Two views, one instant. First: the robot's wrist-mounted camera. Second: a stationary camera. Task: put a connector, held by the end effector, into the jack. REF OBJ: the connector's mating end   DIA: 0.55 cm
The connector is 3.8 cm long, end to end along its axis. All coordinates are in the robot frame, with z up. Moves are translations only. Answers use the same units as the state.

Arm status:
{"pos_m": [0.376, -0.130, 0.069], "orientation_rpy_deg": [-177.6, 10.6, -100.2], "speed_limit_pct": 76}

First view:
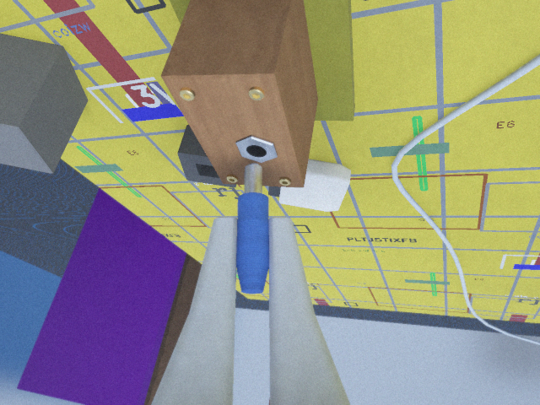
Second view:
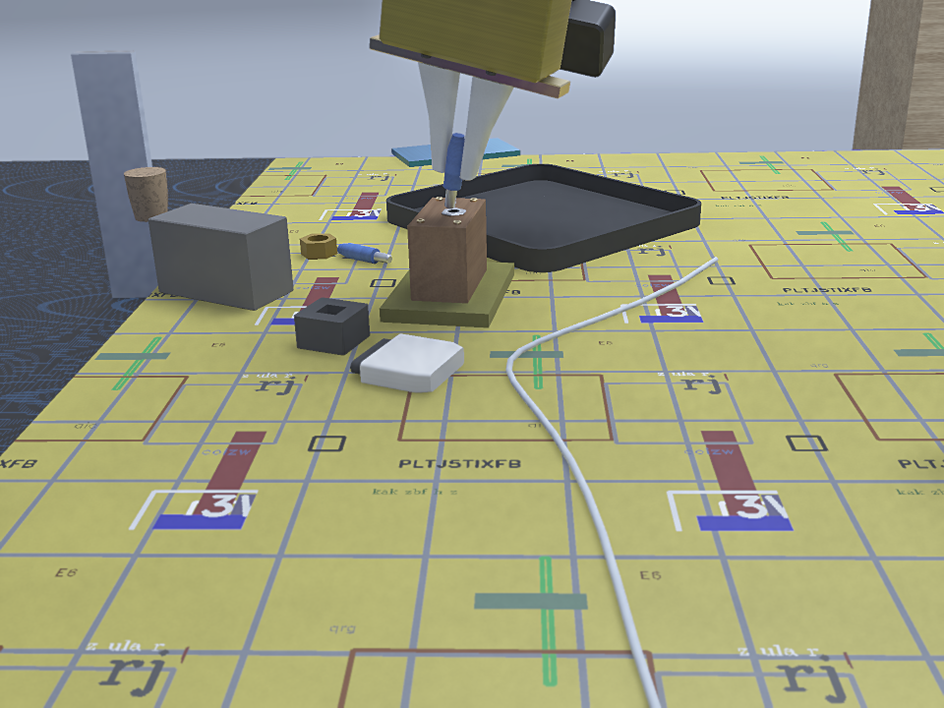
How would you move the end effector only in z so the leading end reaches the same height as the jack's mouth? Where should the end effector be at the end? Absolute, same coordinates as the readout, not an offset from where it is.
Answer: [0.376, -0.130, 0.066]
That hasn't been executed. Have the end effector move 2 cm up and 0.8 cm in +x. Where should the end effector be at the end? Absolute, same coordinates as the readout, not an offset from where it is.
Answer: [0.384, -0.130, 0.089]
